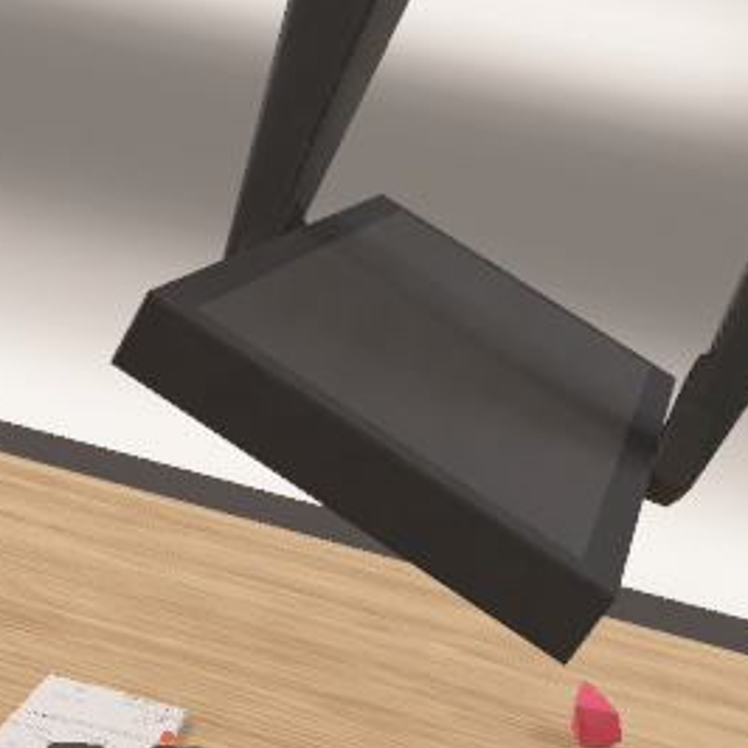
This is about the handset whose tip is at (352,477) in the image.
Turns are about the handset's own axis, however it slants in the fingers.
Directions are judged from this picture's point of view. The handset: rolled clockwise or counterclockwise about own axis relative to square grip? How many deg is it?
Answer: 11 deg clockwise
